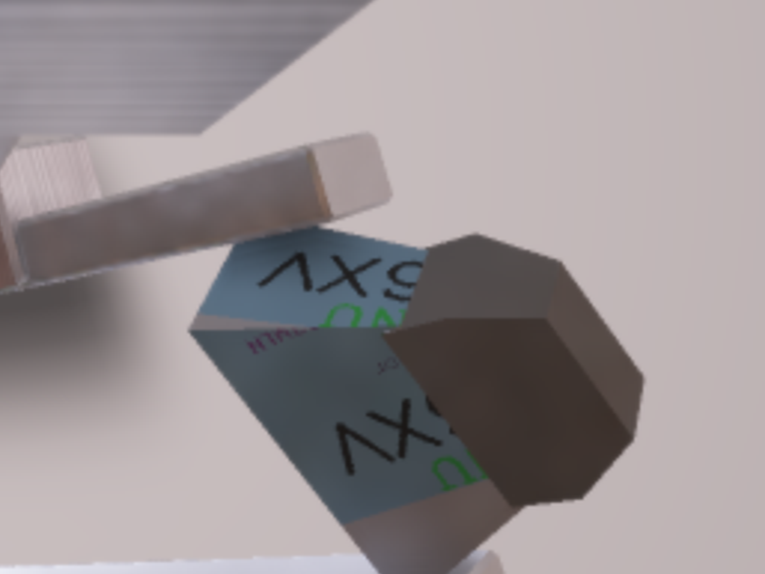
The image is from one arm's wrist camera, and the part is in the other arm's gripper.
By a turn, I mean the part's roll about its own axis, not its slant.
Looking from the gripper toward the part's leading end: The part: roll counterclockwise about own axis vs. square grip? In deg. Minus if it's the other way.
-29
